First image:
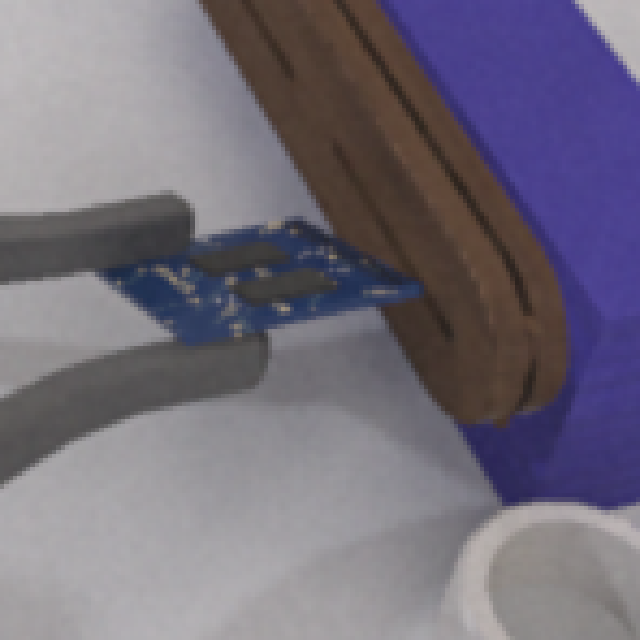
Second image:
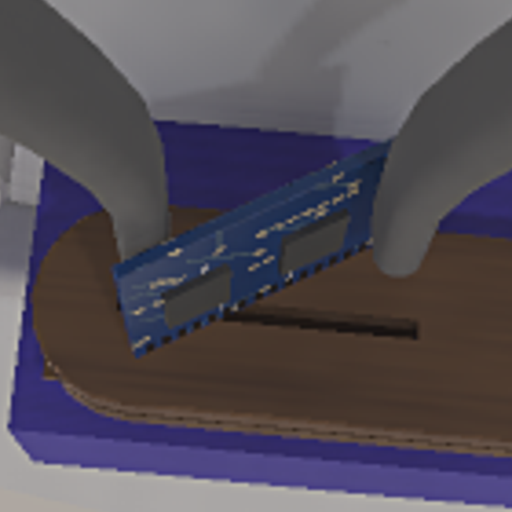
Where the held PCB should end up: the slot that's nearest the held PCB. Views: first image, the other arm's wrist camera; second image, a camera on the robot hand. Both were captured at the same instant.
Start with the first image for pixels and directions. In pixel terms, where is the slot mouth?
(390, 236)

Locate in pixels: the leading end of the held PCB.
(358, 253)

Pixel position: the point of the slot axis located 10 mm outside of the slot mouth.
(322, 250)

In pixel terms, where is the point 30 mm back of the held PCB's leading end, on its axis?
(152, 296)

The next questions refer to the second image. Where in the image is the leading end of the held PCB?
(270, 288)

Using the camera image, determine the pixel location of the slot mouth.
(268, 315)

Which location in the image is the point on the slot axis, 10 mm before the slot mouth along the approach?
(270, 292)

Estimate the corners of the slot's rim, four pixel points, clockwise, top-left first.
(117, 291), (419, 320), (418, 339), (115, 310)

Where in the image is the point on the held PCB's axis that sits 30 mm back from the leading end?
(281, 204)

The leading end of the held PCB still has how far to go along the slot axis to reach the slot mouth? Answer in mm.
4.2 mm

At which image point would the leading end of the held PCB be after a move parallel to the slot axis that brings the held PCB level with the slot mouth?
(269, 297)

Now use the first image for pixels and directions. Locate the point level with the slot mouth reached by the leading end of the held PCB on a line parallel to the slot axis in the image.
(386, 248)

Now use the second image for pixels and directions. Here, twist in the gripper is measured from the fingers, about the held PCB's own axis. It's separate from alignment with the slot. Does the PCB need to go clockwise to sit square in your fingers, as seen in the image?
Yes

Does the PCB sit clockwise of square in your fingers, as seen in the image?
No

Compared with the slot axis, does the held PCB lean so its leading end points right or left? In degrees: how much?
0 degrees

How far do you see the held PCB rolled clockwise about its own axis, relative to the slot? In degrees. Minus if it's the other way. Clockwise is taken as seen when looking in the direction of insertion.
-32

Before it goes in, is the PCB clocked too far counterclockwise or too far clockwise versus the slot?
counterclockwise

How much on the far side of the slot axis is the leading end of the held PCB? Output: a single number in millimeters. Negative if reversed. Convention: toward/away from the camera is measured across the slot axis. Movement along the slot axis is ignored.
2.2

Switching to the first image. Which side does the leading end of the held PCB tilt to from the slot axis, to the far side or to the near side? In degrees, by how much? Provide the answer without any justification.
0 degrees
